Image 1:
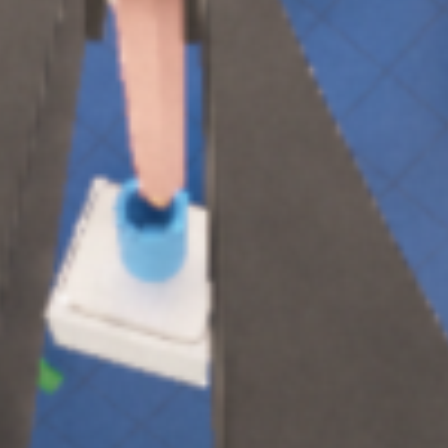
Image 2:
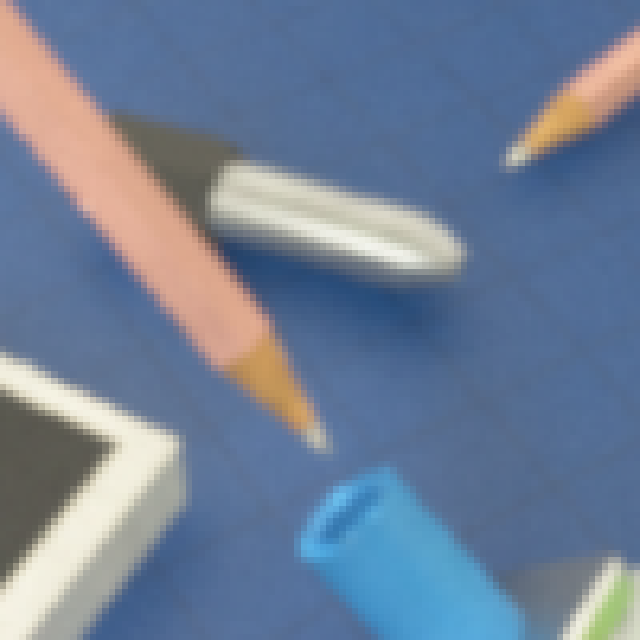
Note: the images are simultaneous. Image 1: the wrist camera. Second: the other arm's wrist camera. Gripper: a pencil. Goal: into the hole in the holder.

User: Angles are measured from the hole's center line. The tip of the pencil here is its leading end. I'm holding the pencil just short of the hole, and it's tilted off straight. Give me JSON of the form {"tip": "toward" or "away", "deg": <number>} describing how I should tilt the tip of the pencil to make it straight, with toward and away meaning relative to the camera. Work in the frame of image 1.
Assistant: {"tip": "toward", "deg": 6}
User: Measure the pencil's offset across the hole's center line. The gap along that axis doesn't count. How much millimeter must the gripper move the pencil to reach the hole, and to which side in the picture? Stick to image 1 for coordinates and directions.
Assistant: 2.4 mm to the left
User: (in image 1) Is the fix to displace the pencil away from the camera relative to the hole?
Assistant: Yes
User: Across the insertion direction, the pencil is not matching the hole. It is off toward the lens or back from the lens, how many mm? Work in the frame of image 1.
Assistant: Toward the lens, 3.1 mm.
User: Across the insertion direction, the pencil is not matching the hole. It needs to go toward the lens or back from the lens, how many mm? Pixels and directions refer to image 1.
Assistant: Back from the lens, 3.1 mm.
